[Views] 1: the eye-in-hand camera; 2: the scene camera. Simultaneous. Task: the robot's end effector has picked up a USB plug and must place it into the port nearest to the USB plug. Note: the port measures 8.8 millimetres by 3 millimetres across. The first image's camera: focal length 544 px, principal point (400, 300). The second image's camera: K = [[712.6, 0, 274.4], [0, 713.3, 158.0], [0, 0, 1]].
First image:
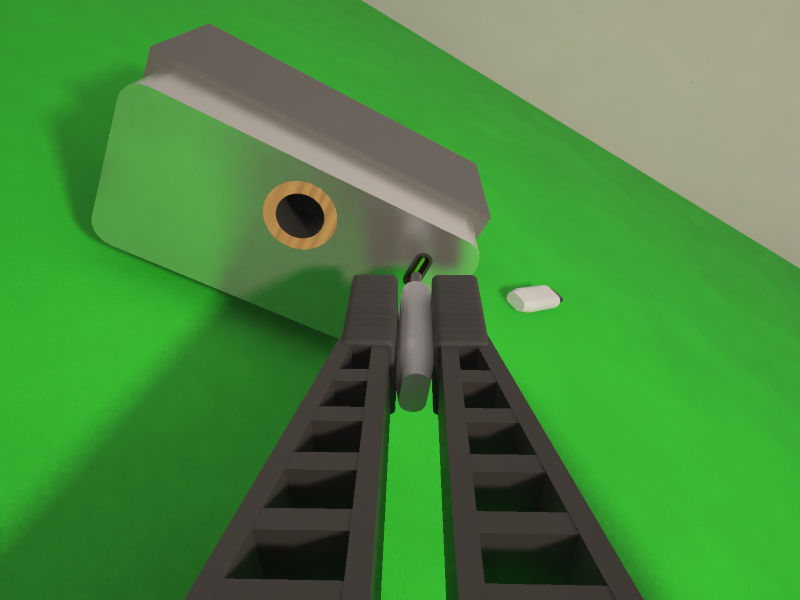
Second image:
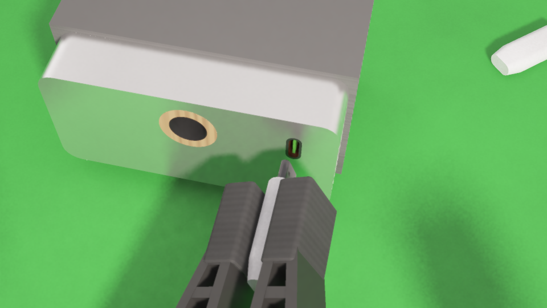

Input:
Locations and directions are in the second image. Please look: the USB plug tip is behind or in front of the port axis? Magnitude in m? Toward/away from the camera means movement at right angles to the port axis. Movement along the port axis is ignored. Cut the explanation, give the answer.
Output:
Behind, 0.0013 m
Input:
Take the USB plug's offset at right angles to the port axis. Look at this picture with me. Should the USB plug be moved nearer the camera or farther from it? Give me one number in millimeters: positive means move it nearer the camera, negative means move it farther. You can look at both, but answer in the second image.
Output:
+1.3 mm
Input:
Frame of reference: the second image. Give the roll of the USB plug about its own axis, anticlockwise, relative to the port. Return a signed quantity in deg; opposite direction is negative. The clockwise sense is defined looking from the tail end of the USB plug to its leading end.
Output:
19.7
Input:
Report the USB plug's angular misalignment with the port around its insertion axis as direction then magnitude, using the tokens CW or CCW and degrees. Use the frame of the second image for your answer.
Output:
CCW 19.7
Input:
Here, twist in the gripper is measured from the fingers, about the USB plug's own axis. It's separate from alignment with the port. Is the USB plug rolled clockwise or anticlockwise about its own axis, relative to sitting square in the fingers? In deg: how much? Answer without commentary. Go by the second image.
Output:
Clockwise, 7.9°
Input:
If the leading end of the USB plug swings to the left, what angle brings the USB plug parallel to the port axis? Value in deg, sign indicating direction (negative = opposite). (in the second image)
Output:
0.0
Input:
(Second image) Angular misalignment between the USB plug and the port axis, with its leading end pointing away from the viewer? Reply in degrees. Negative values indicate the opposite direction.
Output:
0.0
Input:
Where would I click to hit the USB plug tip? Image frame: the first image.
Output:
(414, 286)
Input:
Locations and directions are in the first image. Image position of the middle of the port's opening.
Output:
(417, 270)
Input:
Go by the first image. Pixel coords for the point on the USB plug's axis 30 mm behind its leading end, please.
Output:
(414, 368)
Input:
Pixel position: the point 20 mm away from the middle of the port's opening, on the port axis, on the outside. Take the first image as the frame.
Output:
(417, 317)
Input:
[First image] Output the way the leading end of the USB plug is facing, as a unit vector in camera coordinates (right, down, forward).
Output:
[0.02, -0.55, 0.84]
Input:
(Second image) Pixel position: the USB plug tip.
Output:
(289, 167)
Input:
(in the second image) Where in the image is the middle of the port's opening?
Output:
(293, 148)
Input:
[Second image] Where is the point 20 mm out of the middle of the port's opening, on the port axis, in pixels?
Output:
(279, 209)
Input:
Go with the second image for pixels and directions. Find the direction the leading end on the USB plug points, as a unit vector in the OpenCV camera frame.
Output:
[0.21, -0.82, 0.54]
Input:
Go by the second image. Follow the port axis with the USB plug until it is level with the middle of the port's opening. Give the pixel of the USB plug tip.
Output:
(293, 151)
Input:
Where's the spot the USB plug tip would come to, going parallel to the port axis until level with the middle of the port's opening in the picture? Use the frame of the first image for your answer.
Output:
(414, 274)
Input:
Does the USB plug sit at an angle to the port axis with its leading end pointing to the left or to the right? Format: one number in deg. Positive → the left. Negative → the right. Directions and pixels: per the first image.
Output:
0.0
